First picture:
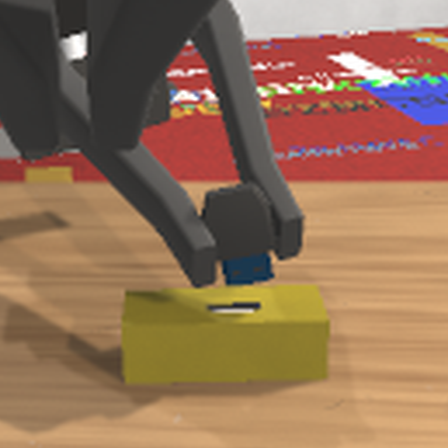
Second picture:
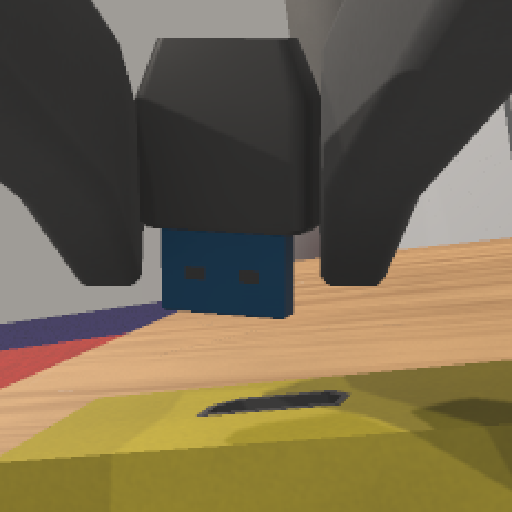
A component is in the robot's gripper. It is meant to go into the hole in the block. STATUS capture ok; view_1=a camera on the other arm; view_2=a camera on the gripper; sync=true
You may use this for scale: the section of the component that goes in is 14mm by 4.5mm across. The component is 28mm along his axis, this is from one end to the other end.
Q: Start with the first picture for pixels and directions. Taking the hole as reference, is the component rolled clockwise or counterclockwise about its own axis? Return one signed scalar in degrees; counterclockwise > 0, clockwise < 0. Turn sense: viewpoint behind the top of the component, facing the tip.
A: -2.1
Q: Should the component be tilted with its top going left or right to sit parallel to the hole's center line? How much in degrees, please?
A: 10.0° right
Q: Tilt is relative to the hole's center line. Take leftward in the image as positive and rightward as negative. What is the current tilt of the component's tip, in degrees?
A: -10.0°
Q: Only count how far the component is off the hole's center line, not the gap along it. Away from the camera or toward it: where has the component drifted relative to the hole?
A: Toward it
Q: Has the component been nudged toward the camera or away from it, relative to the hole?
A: Toward it
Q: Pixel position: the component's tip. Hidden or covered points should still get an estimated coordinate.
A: (249, 281)
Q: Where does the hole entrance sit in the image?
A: (233, 307)
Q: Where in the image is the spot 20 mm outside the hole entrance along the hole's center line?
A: (232, 243)
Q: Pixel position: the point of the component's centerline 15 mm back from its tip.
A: (239, 233)
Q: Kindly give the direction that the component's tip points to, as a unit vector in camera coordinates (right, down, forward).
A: [0.23, 0.92, 0.31]
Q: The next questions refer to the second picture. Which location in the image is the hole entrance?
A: (276, 402)
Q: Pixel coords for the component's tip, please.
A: (231, 310)
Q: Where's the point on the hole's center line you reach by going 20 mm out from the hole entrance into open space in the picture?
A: (243, 213)
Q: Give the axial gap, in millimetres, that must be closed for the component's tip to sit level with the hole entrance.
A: 9.7 mm
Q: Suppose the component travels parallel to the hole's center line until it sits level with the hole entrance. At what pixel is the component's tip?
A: (246, 397)
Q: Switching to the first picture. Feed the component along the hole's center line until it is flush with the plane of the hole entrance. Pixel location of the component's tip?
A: (250, 312)
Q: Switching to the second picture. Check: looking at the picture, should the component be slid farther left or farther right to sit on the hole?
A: Farther right
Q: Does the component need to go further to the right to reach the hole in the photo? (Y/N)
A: Y
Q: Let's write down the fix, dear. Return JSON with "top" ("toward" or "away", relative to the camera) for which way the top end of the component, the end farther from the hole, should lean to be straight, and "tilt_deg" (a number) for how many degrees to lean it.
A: {"top": "away", "tilt_deg": 3.8}
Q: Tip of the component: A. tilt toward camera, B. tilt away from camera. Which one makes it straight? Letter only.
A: A
